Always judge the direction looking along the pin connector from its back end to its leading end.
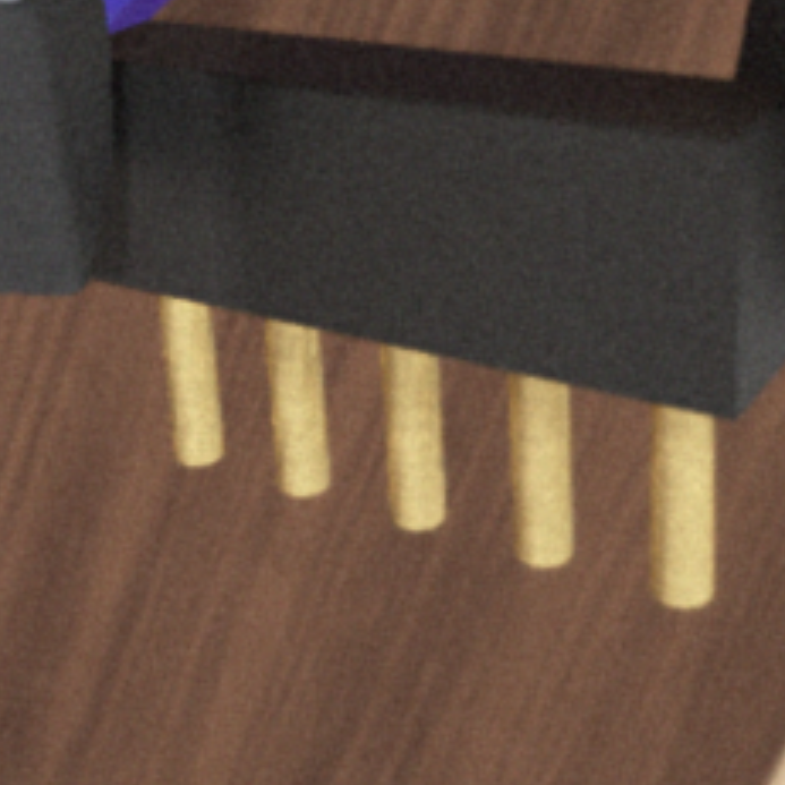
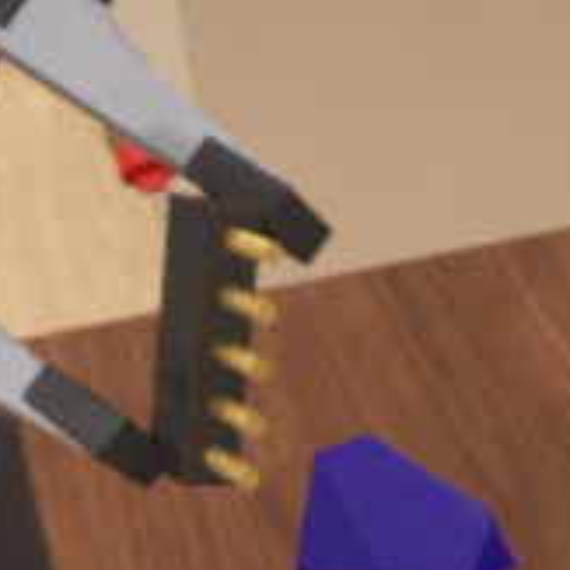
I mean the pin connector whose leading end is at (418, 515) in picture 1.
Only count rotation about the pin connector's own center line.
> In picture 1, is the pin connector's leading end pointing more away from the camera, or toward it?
away

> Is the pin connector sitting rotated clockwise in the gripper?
yes

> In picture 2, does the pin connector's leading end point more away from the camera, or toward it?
toward
